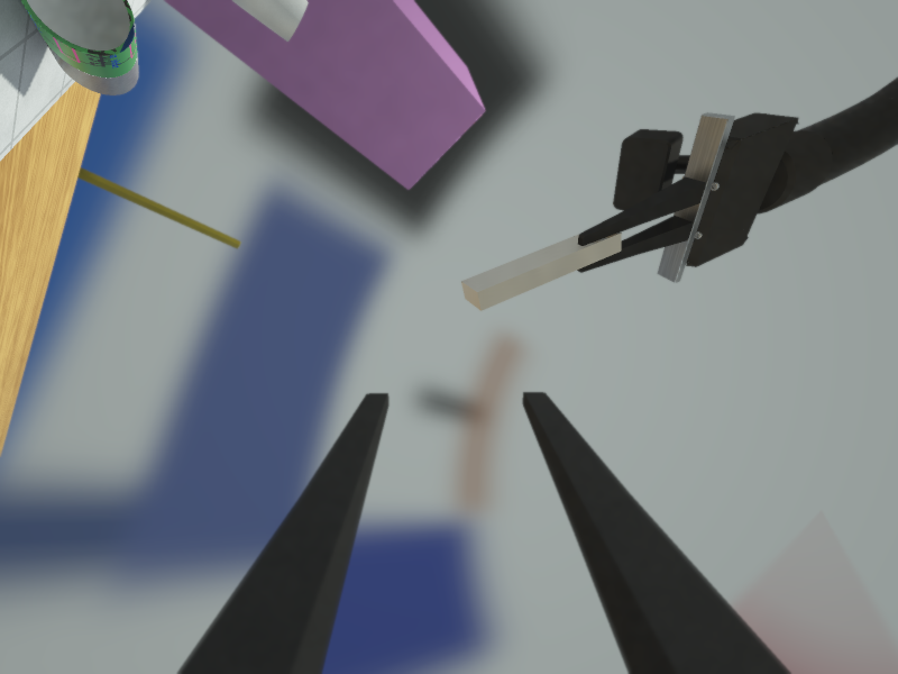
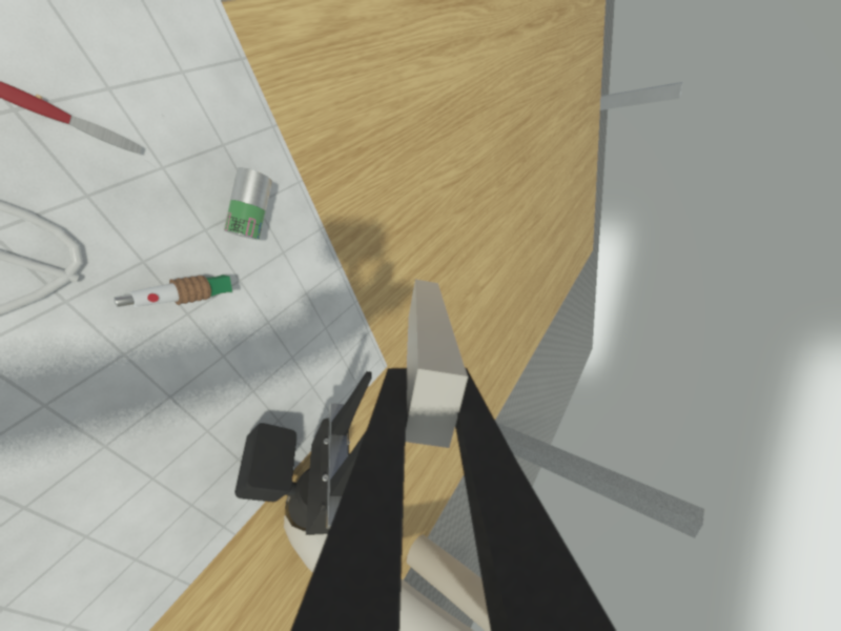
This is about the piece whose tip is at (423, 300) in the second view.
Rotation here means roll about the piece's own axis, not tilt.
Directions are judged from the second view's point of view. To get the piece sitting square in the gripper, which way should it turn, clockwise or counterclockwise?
Counterclockwise
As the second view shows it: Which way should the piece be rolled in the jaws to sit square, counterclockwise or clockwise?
Counterclockwise
